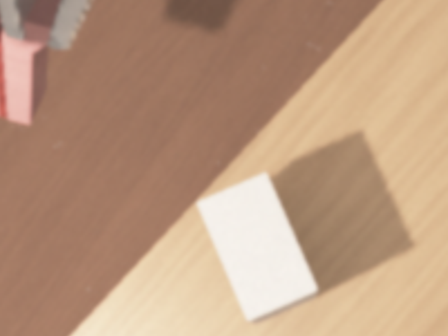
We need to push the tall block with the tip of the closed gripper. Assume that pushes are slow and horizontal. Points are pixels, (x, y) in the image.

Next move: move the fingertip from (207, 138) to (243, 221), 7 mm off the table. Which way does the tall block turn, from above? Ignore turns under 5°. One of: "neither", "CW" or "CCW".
neither
